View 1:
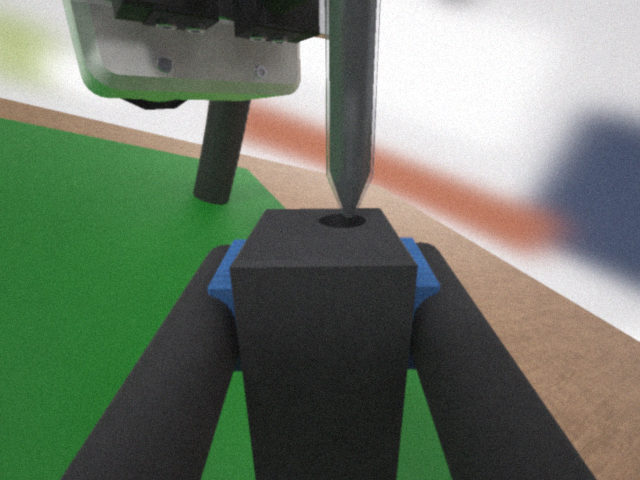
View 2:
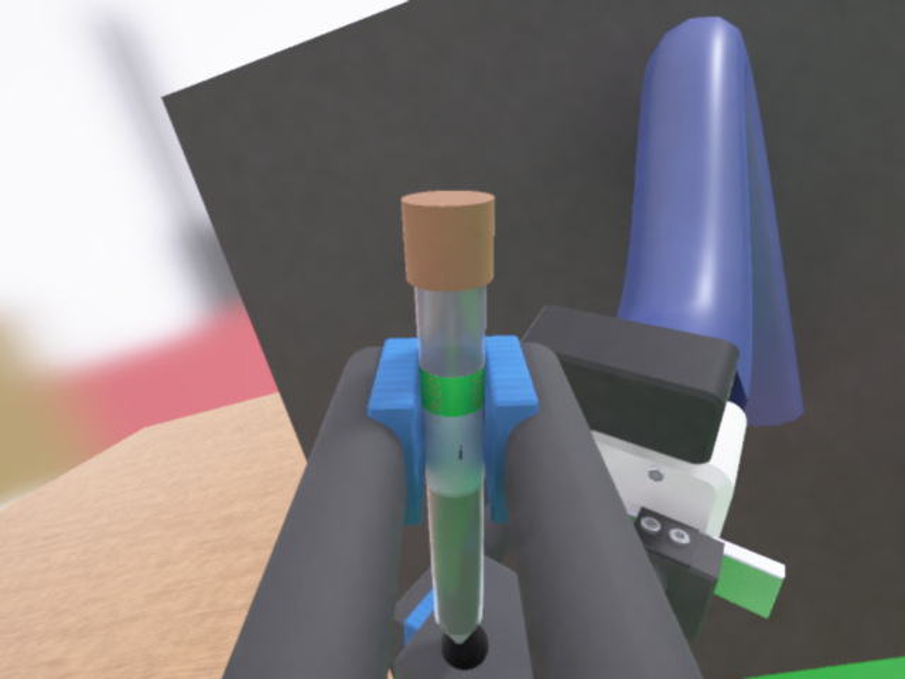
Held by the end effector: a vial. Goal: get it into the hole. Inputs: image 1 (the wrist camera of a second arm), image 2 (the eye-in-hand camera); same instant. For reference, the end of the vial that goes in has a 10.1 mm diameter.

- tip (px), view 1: (349, 216)
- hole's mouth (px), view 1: (342, 220)
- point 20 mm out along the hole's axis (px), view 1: (343, 125)
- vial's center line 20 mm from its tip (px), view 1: (350, 120)
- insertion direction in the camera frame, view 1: [0.01, 0.94, 0.35]
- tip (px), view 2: (459, 637)
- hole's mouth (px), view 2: (464, 644)
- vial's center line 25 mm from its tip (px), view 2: (457, 559)
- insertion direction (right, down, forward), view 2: [0.02, 0.90, 0.44]
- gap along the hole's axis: 0.9 mm
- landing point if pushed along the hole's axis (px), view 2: (459, 640)
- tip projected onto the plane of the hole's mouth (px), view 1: (348, 220)
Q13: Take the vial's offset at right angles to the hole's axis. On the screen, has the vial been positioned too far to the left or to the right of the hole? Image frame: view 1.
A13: It has been positioned too far to the right.
